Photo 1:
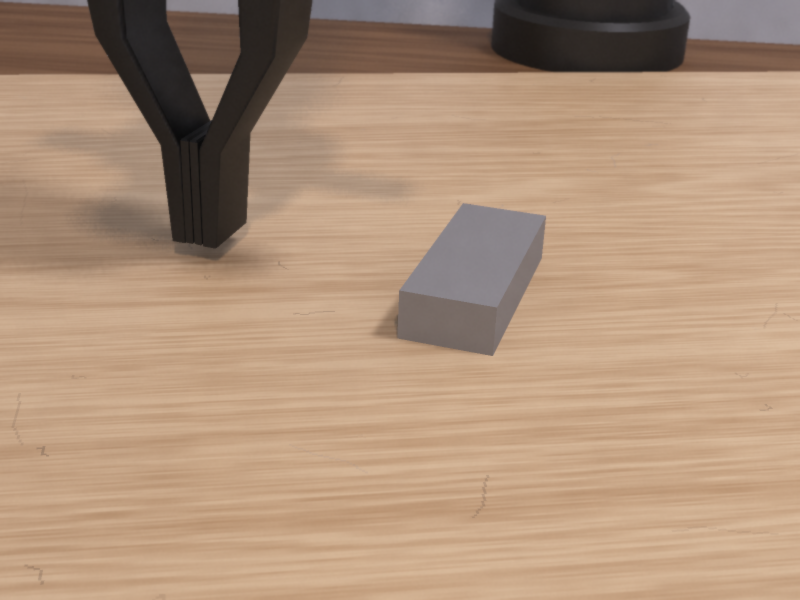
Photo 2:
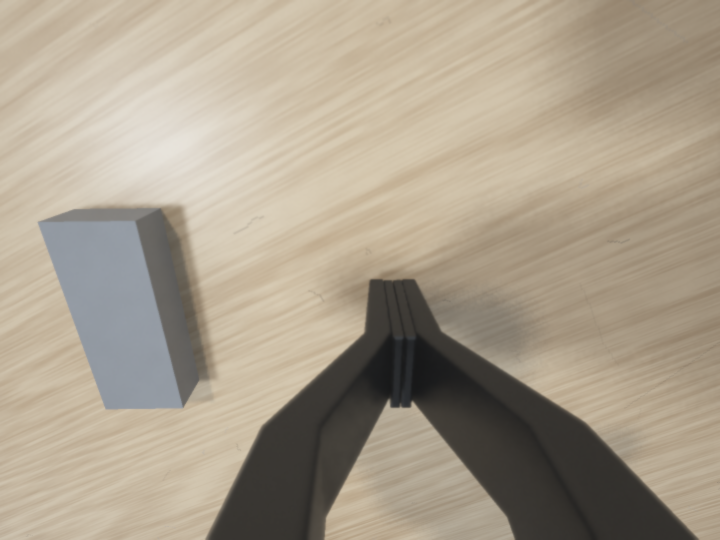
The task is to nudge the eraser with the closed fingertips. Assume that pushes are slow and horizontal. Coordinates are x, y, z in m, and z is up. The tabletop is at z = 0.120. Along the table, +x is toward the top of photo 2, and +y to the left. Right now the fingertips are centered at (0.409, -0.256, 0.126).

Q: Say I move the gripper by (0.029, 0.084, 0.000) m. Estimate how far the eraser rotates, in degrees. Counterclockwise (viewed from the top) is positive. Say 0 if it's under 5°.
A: 40
